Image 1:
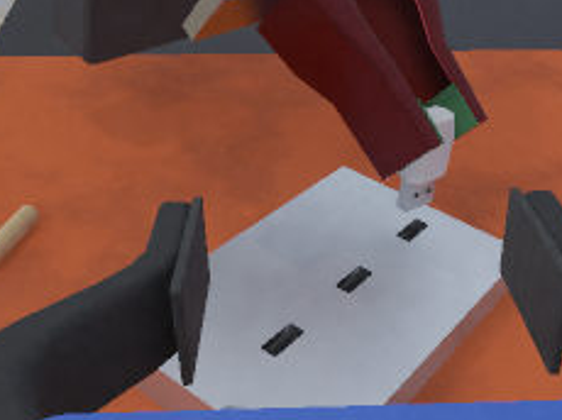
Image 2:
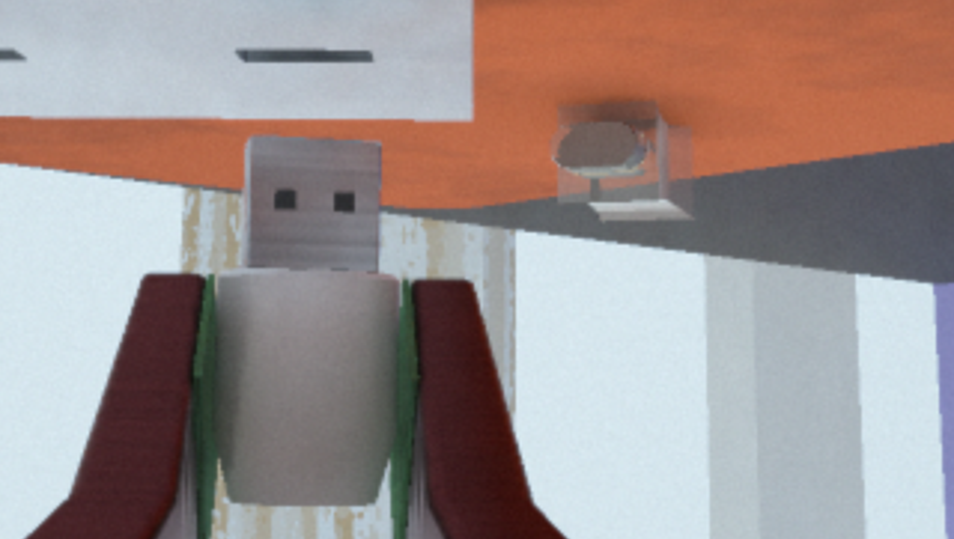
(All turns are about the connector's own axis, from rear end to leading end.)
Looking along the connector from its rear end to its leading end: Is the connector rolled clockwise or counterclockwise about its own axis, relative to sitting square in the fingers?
clockwise
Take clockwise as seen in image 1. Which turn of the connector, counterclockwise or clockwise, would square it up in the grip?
counterclockwise
